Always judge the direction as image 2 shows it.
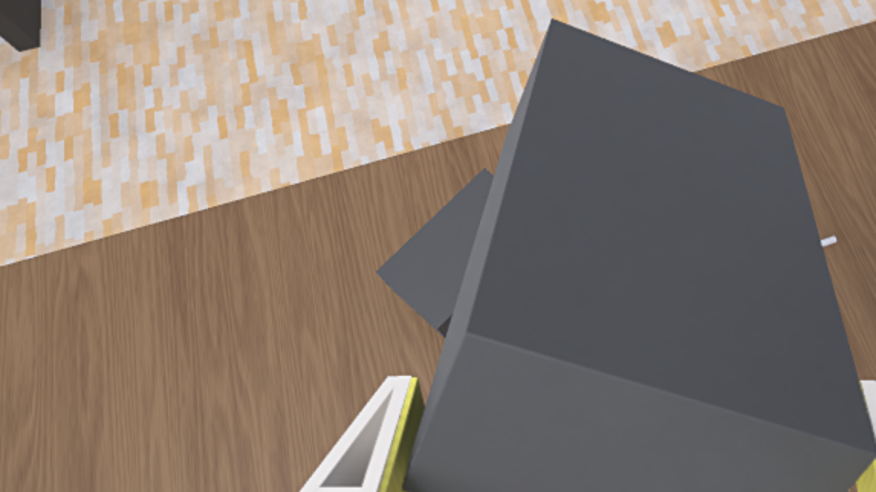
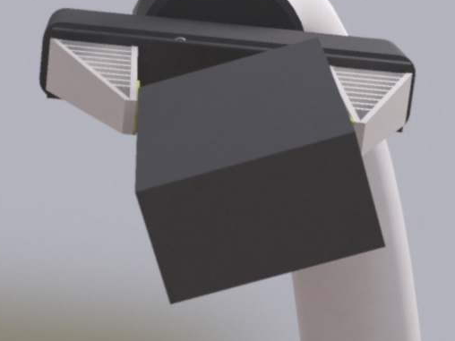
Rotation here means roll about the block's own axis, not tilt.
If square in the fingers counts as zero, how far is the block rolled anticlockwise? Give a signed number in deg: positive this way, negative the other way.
22
